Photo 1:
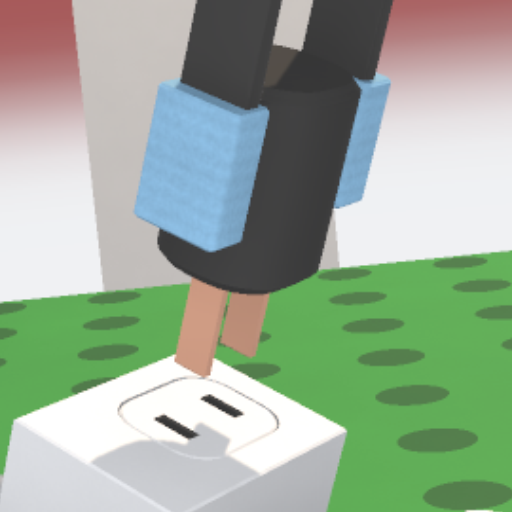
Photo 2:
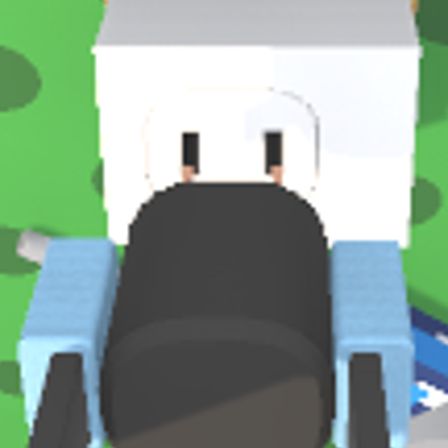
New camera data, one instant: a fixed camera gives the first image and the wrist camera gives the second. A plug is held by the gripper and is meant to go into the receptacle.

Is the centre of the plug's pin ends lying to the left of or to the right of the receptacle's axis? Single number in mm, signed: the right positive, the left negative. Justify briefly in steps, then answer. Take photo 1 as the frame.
Leading end at [214, 360], receptacle at [199, 416]
Gap along the axis ≈ 11.2 mm
Pushed straight in, it lands at [201, 419]
Its miss has a component of 2.8 px to the right
Scale that way ≈ 6.02 px/mm
Offset = 2.8 / 6.02 = 0.5 mm
Answer: 0.5
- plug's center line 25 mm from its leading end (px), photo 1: [245, 221]
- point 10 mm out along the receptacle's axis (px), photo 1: [211, 363]
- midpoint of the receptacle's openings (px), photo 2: [231, 153]
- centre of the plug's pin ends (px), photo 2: [233, 184]
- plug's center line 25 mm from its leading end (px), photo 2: [226, 281]
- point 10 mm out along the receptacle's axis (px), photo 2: [229, 186]
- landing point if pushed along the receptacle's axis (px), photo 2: [235, 148]
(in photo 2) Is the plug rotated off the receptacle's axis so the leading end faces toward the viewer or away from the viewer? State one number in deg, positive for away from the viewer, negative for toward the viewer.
0
